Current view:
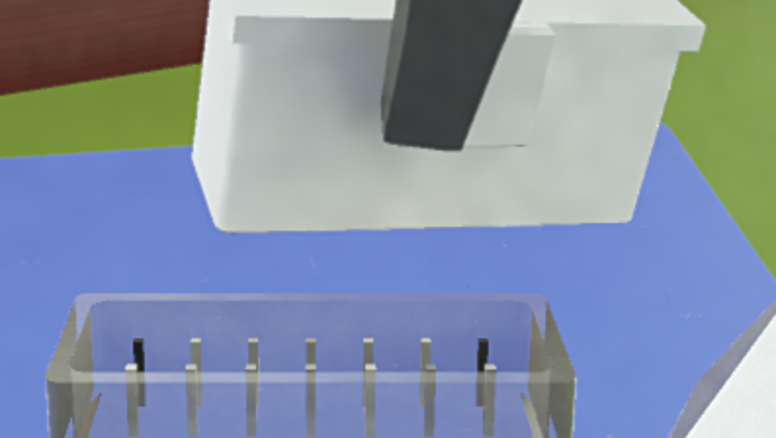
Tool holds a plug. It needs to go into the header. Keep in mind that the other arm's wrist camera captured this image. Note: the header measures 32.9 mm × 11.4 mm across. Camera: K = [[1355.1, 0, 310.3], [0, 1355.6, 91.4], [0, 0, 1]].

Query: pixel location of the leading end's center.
(412, 190)
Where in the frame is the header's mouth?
(310, 334)
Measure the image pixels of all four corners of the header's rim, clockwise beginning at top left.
(92, 300), (529, 300), (555, 372), (66, 372)
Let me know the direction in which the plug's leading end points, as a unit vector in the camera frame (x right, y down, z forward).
[-0.14, 0.88, 0.45]
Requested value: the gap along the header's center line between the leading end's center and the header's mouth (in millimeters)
7.7
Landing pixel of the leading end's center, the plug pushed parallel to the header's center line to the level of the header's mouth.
(410, 284)
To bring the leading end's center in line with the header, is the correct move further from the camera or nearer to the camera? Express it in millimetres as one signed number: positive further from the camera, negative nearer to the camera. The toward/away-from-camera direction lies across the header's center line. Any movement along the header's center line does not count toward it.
-8.9
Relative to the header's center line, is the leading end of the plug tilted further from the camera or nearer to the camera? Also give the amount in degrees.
10.7 degrees further
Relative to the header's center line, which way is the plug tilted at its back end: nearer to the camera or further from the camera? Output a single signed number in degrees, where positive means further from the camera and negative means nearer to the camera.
-10.7
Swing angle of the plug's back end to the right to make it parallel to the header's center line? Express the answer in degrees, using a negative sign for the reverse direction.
-8.5
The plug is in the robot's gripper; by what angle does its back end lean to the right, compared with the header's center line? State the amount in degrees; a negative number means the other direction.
8.5
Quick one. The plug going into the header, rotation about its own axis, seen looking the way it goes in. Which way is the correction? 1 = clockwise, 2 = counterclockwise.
1
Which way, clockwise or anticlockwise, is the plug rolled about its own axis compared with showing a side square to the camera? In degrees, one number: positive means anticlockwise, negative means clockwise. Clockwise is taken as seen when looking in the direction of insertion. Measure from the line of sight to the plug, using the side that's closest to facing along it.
24.3
